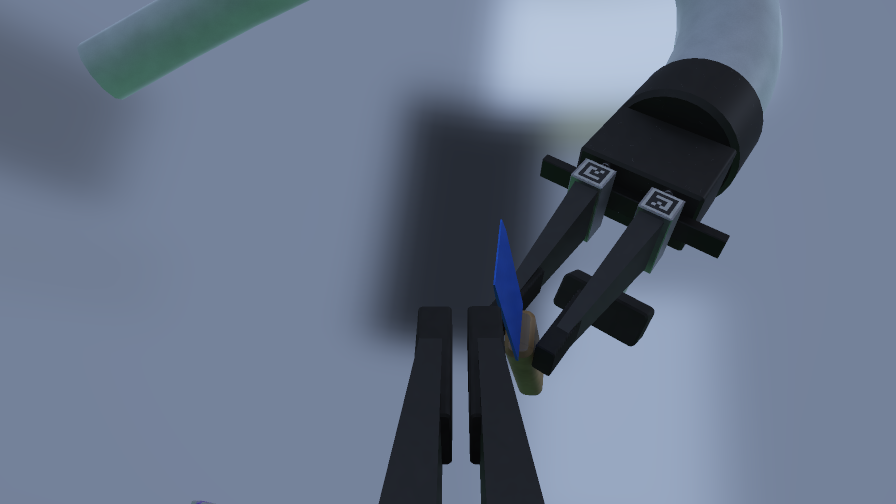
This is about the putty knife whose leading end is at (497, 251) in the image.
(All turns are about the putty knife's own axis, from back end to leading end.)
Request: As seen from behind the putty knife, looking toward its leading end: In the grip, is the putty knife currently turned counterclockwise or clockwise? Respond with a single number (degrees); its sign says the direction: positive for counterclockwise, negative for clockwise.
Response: -28

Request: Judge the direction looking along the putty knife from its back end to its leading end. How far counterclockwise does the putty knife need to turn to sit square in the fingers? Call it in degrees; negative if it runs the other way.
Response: 28
